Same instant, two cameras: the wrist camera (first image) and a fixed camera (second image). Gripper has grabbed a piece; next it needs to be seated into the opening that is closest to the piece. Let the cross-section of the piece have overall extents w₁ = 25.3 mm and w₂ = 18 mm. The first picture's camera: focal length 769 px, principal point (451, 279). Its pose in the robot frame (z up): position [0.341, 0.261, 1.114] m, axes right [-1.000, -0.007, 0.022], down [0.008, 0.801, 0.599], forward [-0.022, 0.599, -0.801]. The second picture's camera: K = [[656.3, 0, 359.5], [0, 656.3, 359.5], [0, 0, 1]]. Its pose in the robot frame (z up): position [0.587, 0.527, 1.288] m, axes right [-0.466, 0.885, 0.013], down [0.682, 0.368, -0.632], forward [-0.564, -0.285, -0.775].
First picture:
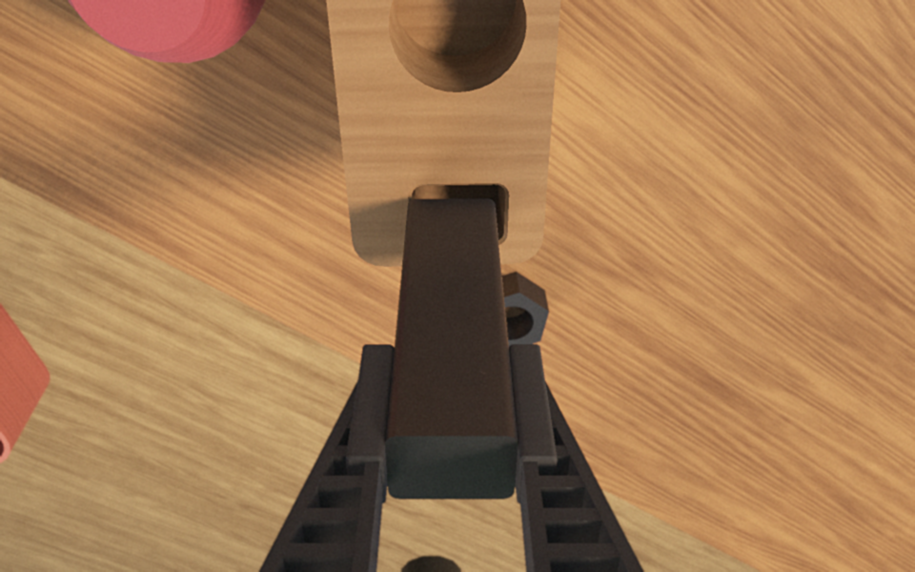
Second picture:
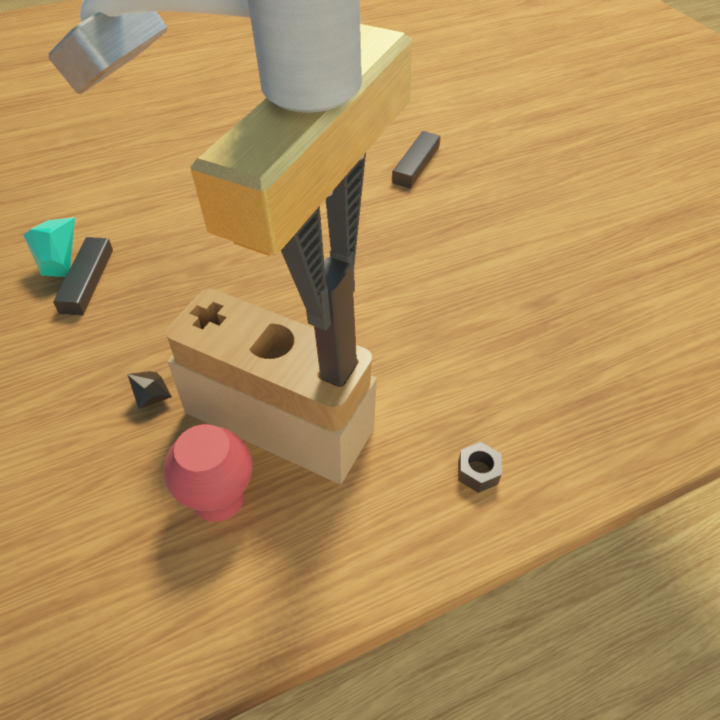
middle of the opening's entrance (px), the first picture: (458, 216)
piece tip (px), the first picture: (451, 225)
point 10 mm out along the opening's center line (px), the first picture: (459, 235)
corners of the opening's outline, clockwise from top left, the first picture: (411, 187), (506, 185), (504, 243), (413, 245)
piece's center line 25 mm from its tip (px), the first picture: (451, 273)
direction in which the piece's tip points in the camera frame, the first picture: [0.00, -0.57, 0.82]
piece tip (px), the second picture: (338, 369)
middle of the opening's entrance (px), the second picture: (338, 368)
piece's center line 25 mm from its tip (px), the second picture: (336, 346)
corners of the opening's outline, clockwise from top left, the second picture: (334, 350), (359, 360), (341, 387), (316, 376)
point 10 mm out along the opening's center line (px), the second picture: (337, 359)
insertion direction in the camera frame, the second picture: [-0.01, 0.63, 0.77]
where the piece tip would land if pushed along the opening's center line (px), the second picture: (338, 371)
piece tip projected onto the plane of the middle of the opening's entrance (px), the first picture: (451, 221)
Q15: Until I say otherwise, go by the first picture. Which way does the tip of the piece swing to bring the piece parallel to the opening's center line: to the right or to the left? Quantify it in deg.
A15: left, 1 deg
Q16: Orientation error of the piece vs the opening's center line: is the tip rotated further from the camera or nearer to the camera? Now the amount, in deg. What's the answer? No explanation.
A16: further, 2 deg
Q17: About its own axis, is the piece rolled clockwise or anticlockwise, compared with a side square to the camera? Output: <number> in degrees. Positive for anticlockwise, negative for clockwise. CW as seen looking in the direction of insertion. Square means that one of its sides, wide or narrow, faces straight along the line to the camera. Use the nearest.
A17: 0
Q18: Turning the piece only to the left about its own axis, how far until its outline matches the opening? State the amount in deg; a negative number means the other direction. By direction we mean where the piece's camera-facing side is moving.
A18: 1
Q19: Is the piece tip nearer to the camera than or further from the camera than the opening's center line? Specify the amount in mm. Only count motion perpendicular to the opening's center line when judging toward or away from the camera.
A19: further, 2 mm
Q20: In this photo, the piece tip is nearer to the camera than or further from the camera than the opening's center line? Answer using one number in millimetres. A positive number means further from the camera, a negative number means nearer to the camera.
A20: 2
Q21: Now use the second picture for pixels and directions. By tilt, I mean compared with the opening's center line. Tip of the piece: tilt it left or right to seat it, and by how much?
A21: Left by 2°
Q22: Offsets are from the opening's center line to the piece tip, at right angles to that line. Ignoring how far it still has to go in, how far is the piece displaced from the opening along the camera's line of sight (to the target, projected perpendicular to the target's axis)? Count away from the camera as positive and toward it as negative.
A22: -3 mm
